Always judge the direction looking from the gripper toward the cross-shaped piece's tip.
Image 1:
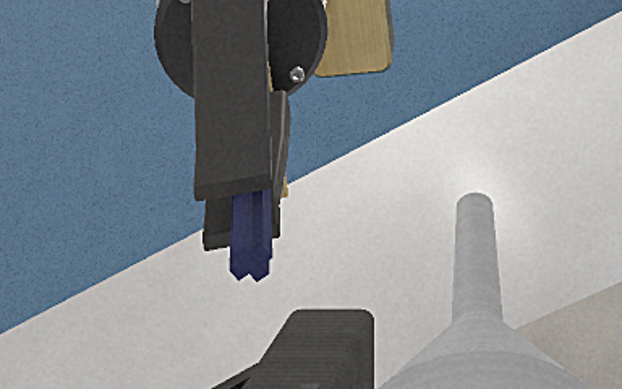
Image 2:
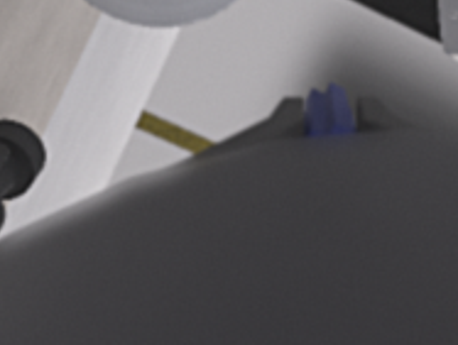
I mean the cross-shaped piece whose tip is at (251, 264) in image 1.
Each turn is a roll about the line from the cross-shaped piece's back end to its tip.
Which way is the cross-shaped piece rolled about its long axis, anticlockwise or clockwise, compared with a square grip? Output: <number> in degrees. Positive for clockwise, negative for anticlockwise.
27.1
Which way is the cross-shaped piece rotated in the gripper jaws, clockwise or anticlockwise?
clockwise
